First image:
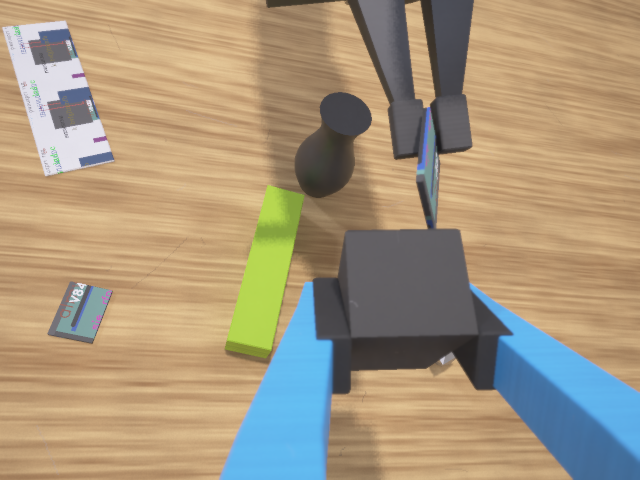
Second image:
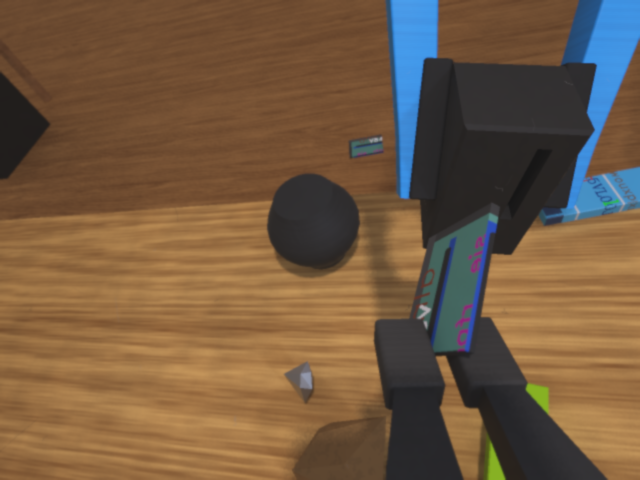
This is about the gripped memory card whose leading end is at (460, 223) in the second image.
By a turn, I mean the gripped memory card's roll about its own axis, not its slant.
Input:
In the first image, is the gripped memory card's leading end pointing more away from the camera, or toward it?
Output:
Toward
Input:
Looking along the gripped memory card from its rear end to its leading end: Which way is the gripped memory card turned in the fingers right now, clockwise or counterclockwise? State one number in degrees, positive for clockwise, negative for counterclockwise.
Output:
+19
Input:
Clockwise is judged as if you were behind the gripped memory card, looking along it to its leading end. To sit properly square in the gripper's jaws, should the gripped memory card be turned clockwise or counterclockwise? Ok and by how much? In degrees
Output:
19° counterclockwise
